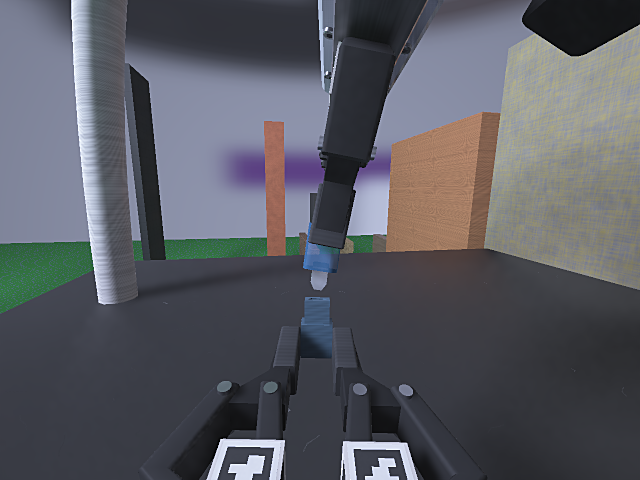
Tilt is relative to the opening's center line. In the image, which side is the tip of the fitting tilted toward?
Left
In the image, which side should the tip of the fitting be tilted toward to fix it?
Right
